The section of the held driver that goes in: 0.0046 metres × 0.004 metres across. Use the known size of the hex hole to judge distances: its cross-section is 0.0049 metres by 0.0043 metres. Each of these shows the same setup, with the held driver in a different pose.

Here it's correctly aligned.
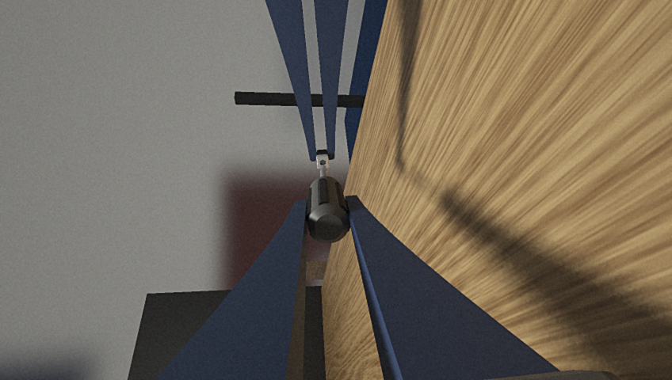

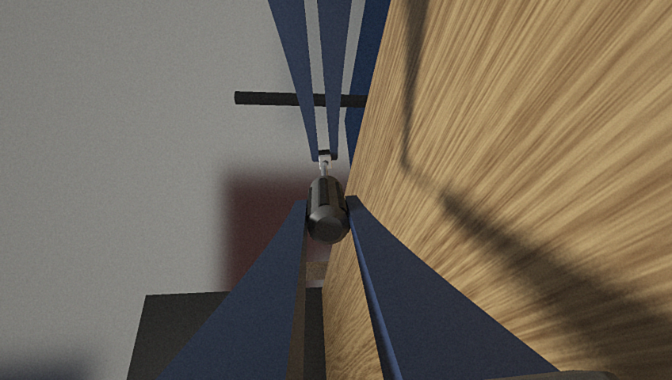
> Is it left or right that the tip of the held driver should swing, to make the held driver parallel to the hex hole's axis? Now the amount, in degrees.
0°
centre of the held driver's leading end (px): (324, 164)
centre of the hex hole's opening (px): (325, 163)
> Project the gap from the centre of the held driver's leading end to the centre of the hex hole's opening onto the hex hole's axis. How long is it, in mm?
Can't tell exactly when looking along the axis: about 0 to 8 mm. A look from the side would help.

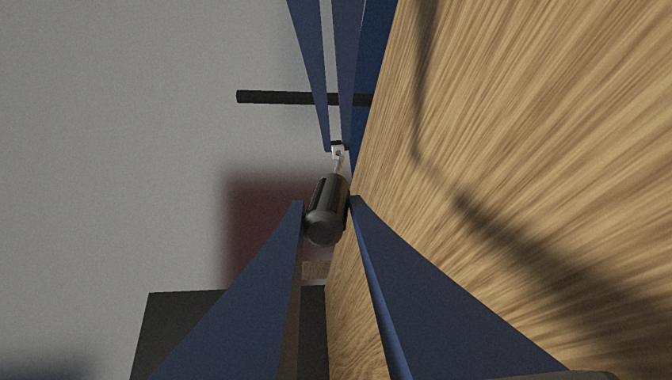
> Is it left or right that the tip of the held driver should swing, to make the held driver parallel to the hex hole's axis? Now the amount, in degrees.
9° left
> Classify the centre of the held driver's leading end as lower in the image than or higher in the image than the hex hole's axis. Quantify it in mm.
1.3 mm lower
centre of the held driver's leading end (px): (341, 157)
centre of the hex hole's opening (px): (338, 153)
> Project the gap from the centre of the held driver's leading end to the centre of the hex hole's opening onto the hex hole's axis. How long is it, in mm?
Can't tell exactly when looking along the axis: about 0 to 13 mm. A look from the side would help.

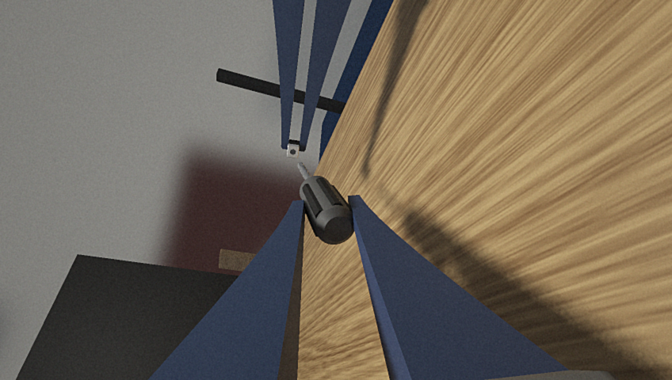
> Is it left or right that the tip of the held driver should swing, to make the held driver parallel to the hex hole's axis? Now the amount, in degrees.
9° right
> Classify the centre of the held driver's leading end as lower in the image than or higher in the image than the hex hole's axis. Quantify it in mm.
3.5 mm lower
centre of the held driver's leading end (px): (300, 164)
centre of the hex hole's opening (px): (292, 151)
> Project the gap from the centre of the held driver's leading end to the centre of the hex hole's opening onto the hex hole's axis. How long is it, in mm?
Can't tell exactly when looking along the axis: about 5 to 31 mm. A look from the side would help.

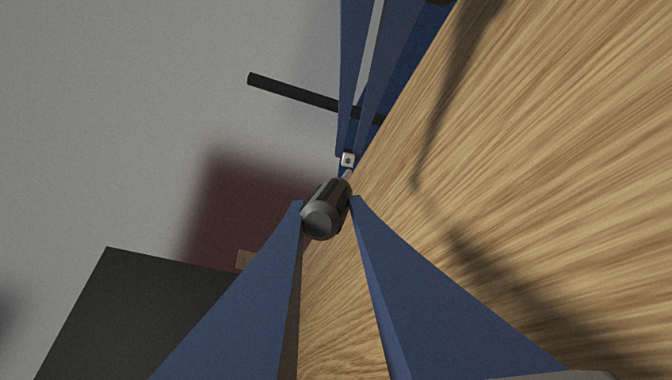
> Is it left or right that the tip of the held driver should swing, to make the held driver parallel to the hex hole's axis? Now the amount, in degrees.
11° left
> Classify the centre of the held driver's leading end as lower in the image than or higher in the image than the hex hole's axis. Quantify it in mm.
3.8 mm lower
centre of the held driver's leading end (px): (348, 171)
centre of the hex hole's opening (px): (348, 160)
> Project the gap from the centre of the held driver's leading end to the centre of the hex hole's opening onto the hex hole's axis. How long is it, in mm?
Can't tell exactly when looking along the axis: about 0 to 22 mm. A look from the side would help.

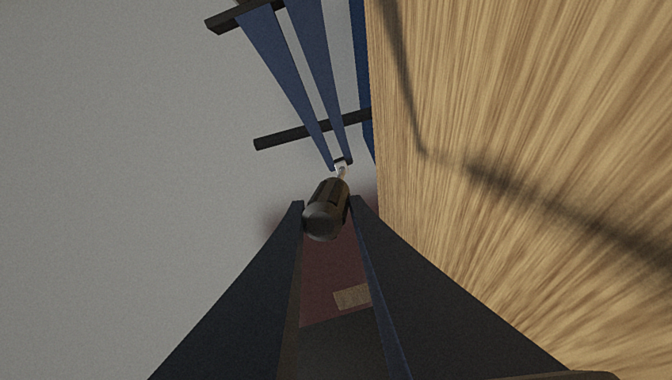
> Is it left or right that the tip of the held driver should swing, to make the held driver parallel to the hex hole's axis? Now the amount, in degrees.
8° left
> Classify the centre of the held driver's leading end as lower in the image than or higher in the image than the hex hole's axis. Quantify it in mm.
0.1 mm higher
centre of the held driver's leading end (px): (342, 171)
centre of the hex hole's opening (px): (342, 169)
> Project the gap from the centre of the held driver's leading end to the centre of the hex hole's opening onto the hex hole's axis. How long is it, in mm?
Can't tell exactly when looking along the axis: about 0 to 13 mm. A look from the side would help.

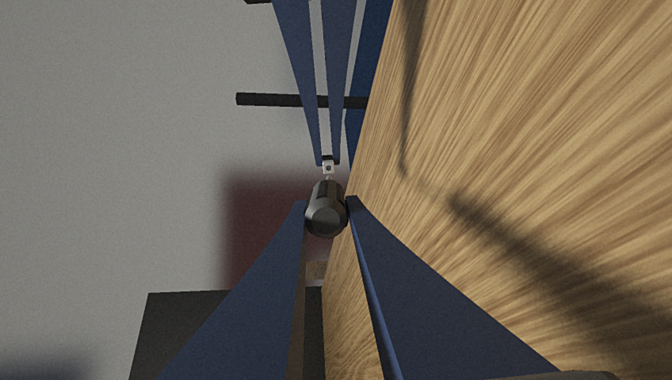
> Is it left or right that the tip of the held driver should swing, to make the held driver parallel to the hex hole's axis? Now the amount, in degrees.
3° left
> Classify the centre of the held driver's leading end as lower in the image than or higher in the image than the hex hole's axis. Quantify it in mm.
1.2 mm lower
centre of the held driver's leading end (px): (329, 177)
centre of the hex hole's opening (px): (328, 168)
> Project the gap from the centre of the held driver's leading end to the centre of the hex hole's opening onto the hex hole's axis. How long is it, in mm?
Can't tell exactly when looking along the axis: about 1 to 27 mm. A look from the side would help.
